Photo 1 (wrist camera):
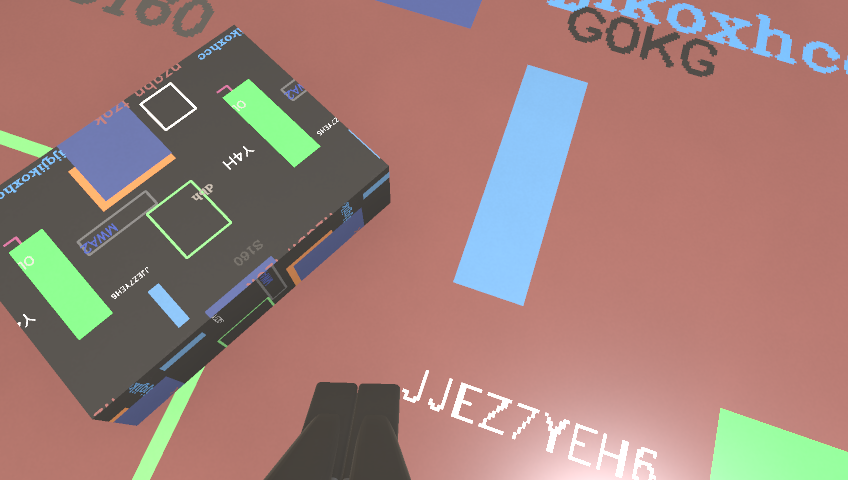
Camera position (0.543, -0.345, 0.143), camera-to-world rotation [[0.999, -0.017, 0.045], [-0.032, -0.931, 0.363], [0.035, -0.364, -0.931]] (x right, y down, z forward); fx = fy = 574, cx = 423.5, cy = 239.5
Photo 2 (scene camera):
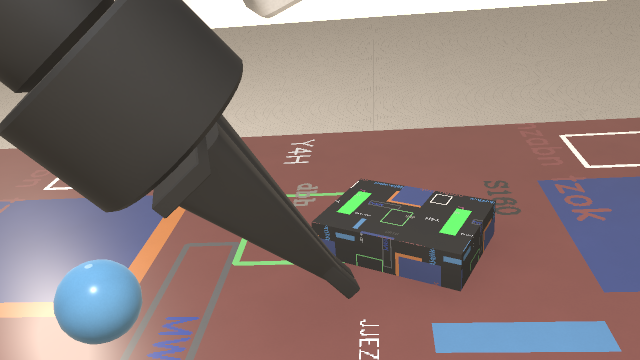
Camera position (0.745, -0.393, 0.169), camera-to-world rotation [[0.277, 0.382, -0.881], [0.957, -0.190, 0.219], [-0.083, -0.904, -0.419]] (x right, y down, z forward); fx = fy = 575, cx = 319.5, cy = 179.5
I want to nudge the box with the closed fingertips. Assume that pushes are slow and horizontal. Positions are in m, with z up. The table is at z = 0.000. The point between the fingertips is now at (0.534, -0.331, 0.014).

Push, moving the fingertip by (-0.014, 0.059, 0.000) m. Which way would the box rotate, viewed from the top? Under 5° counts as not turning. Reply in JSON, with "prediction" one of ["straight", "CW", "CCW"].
{"prediction": "CCW"}
